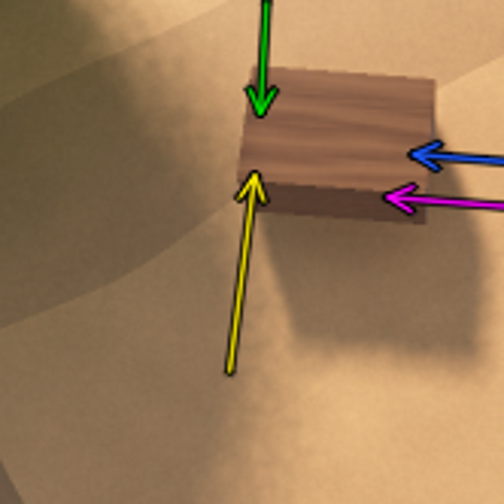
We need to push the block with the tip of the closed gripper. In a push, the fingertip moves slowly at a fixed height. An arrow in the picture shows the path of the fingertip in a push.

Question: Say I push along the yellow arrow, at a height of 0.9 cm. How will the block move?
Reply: It slides, and turns clockwise by about 40° (seen from above).
